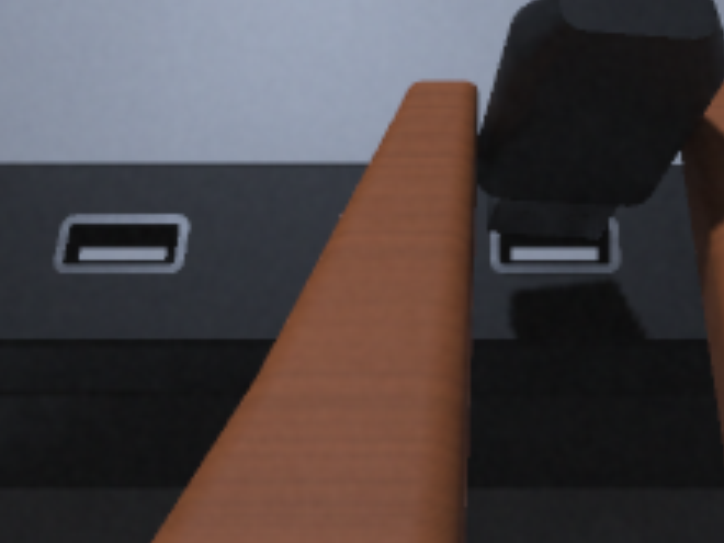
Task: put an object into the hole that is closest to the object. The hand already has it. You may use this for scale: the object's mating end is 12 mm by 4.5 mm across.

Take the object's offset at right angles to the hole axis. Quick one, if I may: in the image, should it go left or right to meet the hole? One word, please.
right

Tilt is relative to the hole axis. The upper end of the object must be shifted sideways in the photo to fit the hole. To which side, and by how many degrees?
Left, 8°
